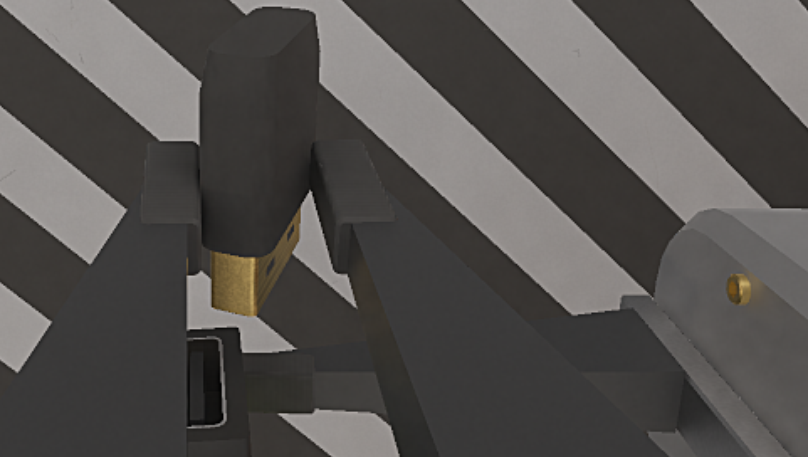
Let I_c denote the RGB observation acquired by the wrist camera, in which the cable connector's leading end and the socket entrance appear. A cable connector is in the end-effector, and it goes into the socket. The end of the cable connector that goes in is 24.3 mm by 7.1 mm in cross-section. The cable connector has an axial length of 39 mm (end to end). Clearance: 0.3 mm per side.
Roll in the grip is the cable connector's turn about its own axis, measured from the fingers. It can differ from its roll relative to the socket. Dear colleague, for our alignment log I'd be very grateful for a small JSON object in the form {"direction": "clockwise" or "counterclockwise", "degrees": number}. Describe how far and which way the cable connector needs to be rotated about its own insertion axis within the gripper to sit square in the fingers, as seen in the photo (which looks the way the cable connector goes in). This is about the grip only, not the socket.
{"direction": "counterclockwise", "degrees": 22}
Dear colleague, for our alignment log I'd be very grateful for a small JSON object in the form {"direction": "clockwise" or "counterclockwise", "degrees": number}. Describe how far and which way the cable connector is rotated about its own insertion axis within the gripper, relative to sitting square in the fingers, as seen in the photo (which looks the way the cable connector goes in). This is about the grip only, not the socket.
{"direction": "clockwise", "degrees": 22}
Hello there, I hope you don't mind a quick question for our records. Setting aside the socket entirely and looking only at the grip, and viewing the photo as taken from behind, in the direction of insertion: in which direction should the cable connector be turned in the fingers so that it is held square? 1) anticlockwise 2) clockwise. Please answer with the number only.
1
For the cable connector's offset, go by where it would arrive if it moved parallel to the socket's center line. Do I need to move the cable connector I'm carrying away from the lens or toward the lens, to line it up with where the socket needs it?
I need to move it toward the lens.
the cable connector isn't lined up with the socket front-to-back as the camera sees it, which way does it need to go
forward, toward the camera
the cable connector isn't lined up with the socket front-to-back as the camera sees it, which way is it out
back, away from the camera
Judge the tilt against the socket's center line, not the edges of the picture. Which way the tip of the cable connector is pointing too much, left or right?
It points too much to the left.
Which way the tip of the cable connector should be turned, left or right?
It should be turned to the right.
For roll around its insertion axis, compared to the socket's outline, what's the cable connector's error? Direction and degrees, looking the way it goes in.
Clockwise 22°
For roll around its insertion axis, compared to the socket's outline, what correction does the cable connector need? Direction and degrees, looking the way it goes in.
Counterclockwise 22°
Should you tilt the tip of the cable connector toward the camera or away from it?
toward
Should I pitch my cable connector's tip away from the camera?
No.
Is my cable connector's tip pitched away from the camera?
Yes.
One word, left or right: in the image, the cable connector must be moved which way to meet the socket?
left
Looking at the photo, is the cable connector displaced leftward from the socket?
No
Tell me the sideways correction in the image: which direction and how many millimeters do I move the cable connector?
Left, 11 mm
